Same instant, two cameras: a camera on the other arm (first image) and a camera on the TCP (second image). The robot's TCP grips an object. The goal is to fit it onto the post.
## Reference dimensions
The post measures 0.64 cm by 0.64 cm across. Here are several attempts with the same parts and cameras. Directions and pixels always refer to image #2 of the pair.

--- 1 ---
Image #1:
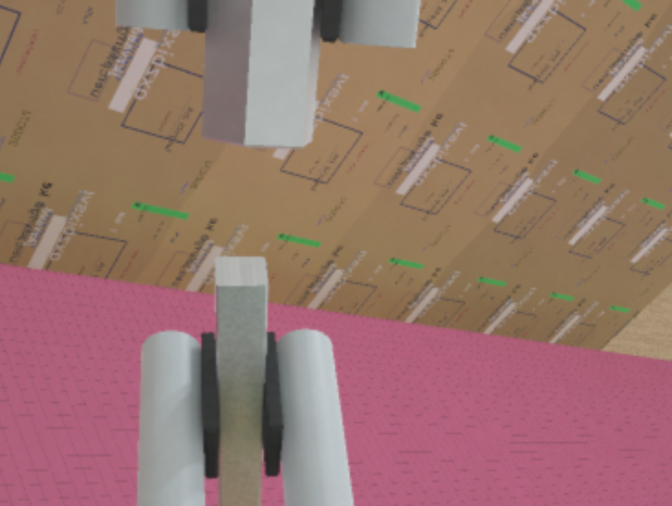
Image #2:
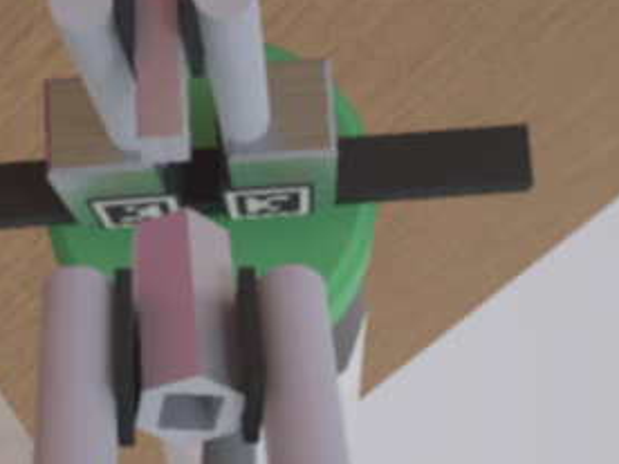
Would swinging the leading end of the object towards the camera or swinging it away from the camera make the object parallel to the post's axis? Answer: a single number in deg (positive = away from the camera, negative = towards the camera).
-19

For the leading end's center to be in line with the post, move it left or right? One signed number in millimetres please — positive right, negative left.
-1.5
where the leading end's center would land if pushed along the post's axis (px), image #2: [175, 136]

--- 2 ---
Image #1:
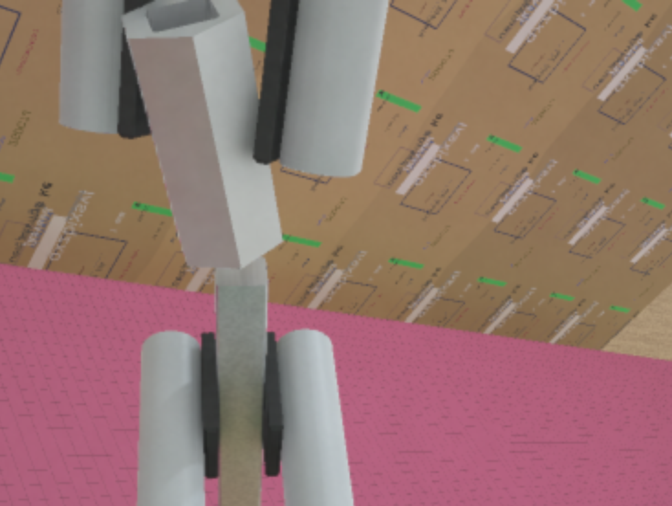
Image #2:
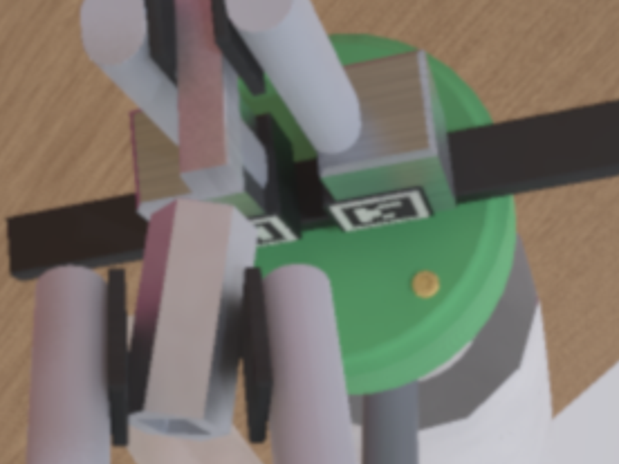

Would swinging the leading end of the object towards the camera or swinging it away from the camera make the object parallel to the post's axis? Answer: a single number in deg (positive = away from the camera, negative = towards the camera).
3

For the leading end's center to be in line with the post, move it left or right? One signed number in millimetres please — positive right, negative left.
1.1
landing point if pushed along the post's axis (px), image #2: [203, 186]

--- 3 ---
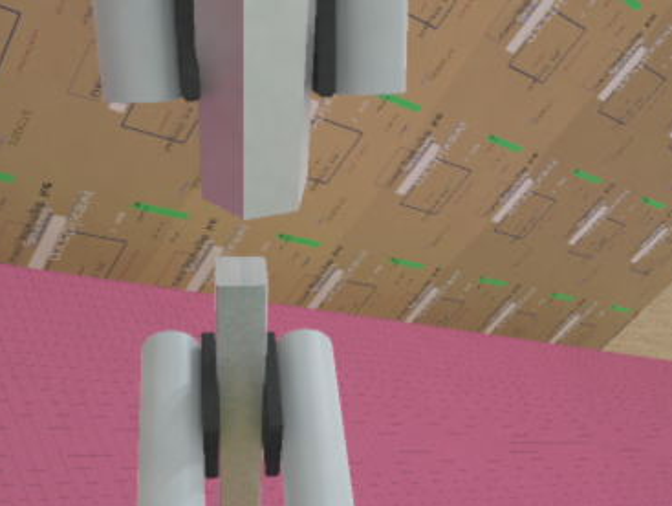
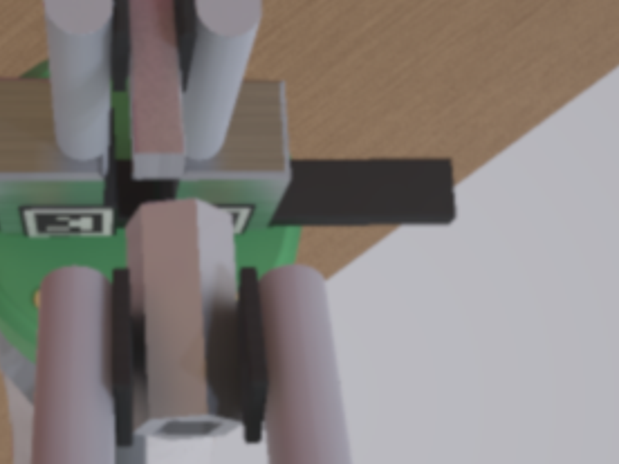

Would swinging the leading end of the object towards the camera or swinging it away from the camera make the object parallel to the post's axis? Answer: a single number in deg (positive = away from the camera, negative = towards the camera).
4

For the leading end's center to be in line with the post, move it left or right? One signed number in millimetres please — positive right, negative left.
-2.0
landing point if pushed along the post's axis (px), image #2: [174, 153]

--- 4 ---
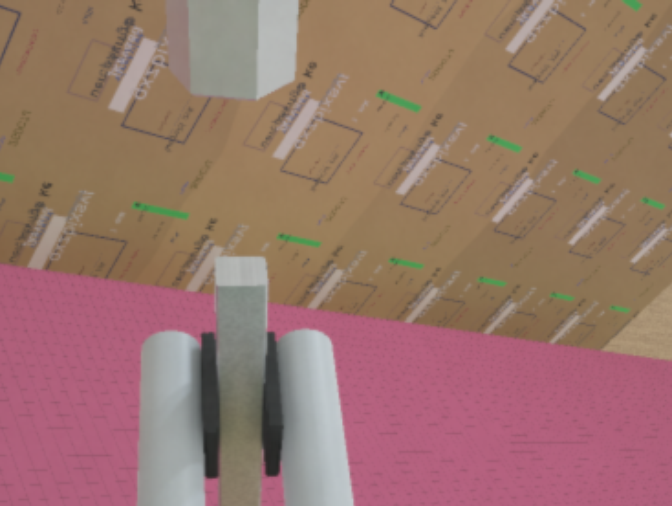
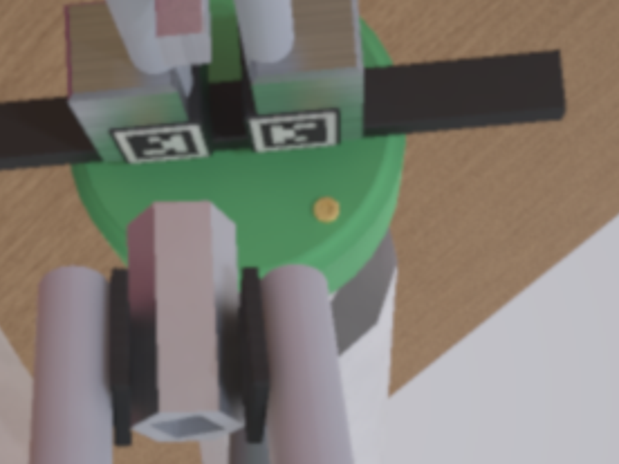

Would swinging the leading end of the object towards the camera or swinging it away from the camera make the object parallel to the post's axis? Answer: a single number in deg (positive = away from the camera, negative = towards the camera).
0

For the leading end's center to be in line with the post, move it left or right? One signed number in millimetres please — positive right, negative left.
1.1
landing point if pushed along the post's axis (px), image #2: [175, 54]

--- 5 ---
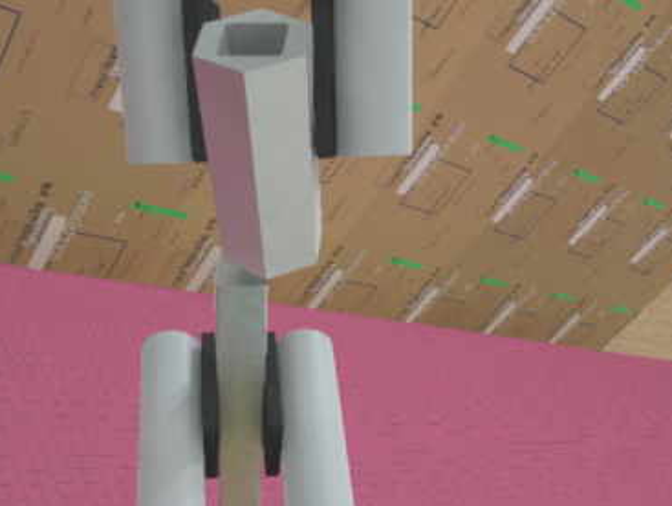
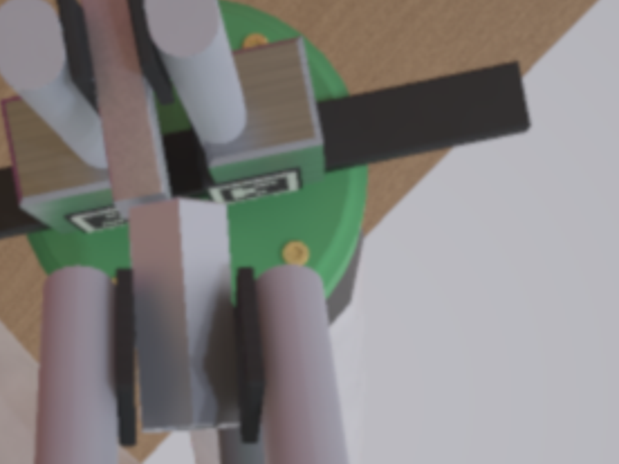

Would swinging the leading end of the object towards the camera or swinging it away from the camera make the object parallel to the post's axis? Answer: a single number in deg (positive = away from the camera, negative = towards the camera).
7

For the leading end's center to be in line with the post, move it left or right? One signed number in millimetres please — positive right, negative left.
-3.8
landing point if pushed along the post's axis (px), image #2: [173, 193]

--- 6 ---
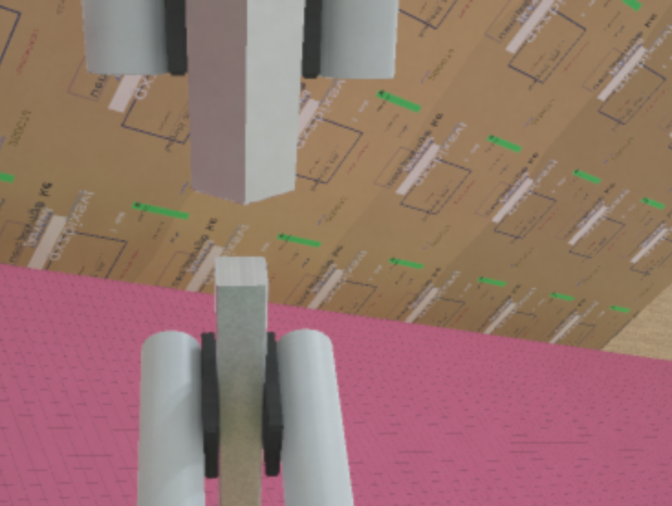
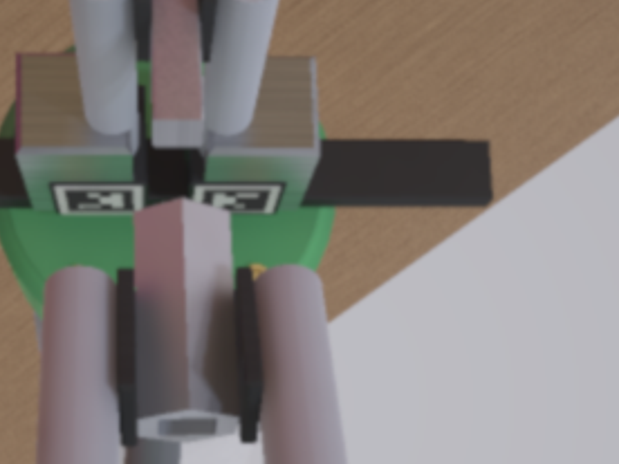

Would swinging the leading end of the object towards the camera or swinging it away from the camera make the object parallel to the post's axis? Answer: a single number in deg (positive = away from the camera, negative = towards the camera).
0

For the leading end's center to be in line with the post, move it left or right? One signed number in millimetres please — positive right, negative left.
0.0
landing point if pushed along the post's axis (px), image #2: [178, 133]
